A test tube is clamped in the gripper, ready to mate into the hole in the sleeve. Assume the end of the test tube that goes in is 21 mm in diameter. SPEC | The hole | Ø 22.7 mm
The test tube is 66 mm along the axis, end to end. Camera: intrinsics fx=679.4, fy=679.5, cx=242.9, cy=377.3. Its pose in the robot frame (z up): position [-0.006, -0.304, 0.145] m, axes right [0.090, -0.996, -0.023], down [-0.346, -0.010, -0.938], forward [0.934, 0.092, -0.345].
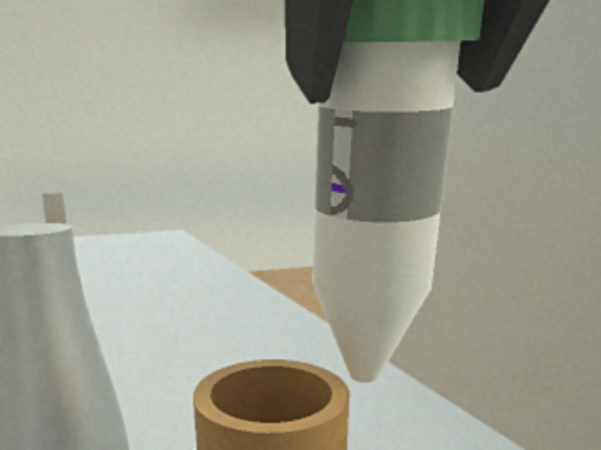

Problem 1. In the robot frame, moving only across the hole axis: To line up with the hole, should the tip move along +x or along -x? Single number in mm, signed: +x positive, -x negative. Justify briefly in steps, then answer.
Move right ≈ -17.4 mm, along [-0.02, -1.00, 0.00]
Move farther from the camera ≈ -7.0 mm, along [0.99, -0.02, 0.11]
x: -17.4 × -0.02 + -7.0 × 0.99 = -6.6 mm
=> -6.6
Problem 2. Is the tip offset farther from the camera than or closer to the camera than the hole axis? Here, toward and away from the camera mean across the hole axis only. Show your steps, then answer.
Tip at (363, 376), hole at (270, 392)
Gap along the axis ≈ 0.2 mm
Pushed straight in, it lands at (363, 377)
Its miss has a component of 16.8 px farther from the camera
Scale that way ≈ 2.41 px/mm
Offset = 16.8 / 2.41 = 7.0 mm
=> Farther
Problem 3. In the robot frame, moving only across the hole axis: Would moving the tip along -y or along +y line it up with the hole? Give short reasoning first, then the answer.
Move right ≈ -17.4 mm, along [-0.02, -1.00, 0.00]
Move farther from the camera ≈ -7.0 mm, along [0.99, -0.02, 0.11]
y: -17.4 × -1.0 + -7.0 × -0.02 = 17.5 mm
=> +y
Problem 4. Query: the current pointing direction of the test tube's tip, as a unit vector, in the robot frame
[0.12, 0.02, -0.99]
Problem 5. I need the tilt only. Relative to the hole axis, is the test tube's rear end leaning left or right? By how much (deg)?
Right, 1°
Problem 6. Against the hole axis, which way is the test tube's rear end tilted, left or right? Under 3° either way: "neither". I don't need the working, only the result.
neither
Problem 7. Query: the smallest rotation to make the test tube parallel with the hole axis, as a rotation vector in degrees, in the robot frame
[-1, 0, 0]
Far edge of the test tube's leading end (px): (363, 370)
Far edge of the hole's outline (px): (274, 366)
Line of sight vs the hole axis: 62°
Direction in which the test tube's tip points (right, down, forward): [0.01, 0.89, 0.46]
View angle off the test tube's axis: 63°
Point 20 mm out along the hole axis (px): (269, 289)
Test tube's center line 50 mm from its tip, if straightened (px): (379, 95)
